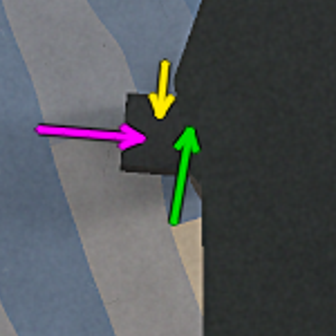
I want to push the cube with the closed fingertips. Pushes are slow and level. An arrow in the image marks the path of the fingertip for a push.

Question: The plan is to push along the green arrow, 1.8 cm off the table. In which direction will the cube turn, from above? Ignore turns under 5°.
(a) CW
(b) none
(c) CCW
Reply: c

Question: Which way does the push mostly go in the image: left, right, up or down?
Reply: up
